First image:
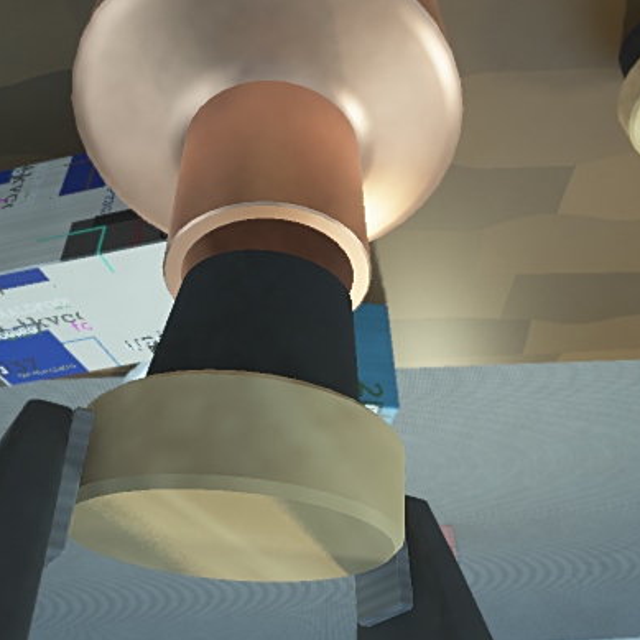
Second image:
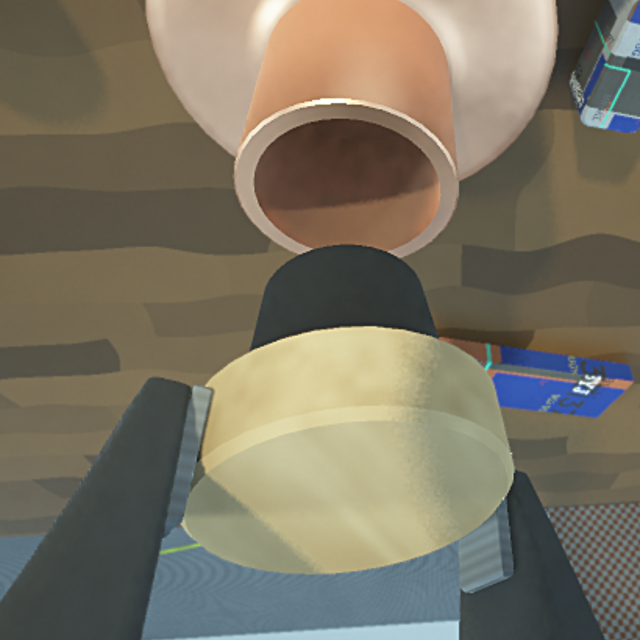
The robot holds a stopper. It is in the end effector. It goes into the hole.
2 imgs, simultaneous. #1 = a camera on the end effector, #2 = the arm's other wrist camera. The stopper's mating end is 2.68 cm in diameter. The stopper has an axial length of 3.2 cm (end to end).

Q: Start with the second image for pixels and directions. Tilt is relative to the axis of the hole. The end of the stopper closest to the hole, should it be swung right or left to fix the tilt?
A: It should be swung right.
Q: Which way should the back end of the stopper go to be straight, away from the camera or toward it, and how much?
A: Away from the camera, 6 degrees.
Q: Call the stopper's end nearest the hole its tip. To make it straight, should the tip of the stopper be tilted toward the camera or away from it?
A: The tip should be tilted 6° toward the camera.
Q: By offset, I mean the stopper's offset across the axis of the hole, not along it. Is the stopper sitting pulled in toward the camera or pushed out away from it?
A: Pushed out away from the camera, 10.0 mm.
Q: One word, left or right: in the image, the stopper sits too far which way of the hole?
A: right
